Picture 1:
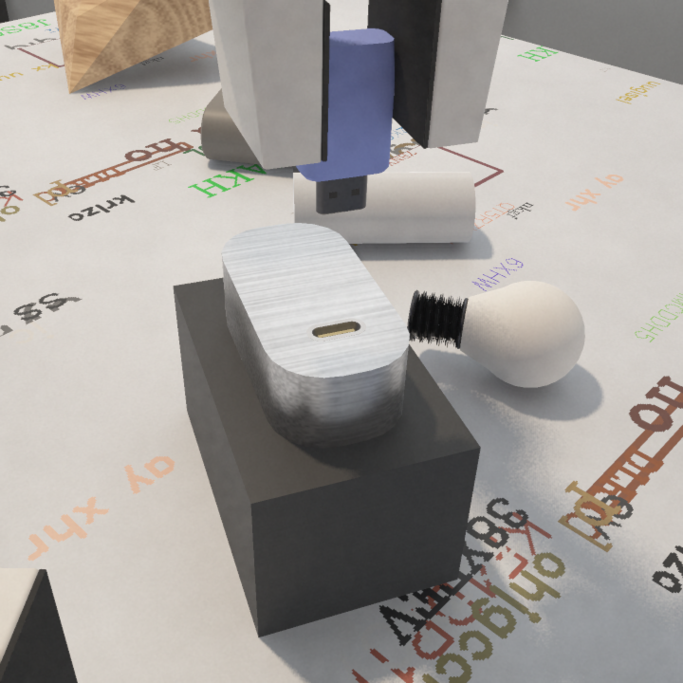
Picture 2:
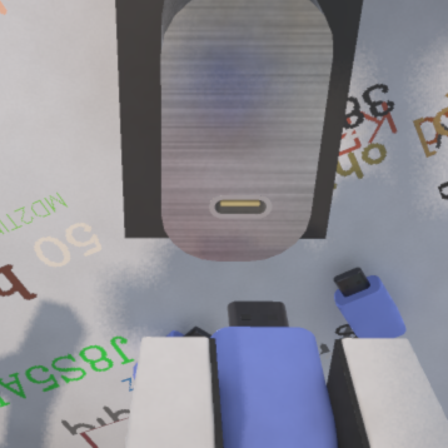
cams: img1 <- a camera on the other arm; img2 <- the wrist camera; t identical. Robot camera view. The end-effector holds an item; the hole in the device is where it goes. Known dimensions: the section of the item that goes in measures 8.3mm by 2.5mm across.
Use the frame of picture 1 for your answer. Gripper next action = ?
It's lined up and straight, so push it straight in.
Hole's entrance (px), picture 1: [336, 329]
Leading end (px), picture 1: [341, 209]
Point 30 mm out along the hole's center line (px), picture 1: [341, 171]
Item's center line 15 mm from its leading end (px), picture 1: [343, 118]
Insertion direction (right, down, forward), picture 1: [-0.03, 0.80, 0.60]
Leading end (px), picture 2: [256, 306]
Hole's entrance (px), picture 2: [240, 206]
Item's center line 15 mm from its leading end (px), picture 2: [268, 394]
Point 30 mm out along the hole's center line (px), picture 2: [259, 341]
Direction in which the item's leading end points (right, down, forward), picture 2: [0.01, -0.54, 0.84]
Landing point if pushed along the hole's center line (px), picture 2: [241, 206]
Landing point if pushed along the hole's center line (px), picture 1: [337, 329]
